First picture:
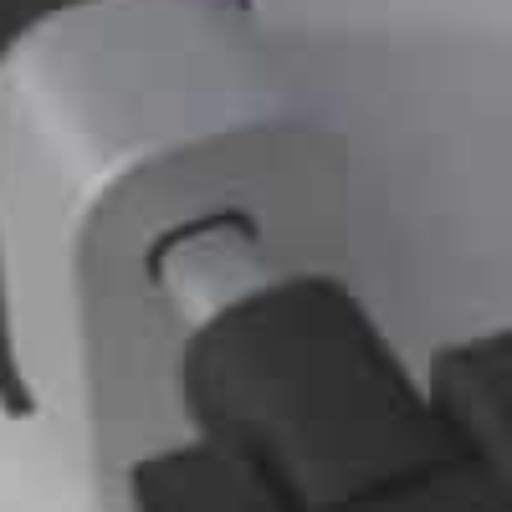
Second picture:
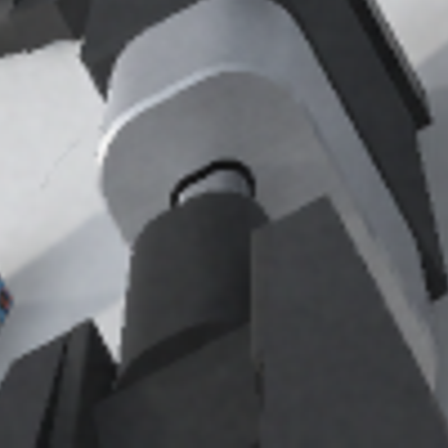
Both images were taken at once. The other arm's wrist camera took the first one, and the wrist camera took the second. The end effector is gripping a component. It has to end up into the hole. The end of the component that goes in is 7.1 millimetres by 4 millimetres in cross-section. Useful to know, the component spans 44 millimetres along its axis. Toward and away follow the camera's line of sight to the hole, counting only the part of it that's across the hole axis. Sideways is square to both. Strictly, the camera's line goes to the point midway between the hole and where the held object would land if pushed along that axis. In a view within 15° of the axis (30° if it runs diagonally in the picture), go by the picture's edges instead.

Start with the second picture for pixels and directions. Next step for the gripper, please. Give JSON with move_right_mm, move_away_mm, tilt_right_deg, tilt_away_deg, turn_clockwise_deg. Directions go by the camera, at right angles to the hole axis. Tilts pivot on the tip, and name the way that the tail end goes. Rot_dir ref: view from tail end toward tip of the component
{"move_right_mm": 0.0, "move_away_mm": 0.0, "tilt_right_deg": 0, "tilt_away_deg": 0, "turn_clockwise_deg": 0}
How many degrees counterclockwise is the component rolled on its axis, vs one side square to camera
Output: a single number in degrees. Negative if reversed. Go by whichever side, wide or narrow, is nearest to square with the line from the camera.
31
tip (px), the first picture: (203,251)
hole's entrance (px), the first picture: (201,248)
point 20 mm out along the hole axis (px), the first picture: (320,431)
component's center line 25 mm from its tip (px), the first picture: (355,485)
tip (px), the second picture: (213,196)
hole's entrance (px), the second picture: (213,194)
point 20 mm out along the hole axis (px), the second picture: (208,323)
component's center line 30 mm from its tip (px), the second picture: (205,406)
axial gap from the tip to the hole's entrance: 0.3 mm
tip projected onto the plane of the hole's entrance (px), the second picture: (213,194)
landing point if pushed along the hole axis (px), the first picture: (201,248)
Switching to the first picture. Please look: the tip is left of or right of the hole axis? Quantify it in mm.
0.0 mm
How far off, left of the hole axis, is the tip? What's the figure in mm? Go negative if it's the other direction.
0.0
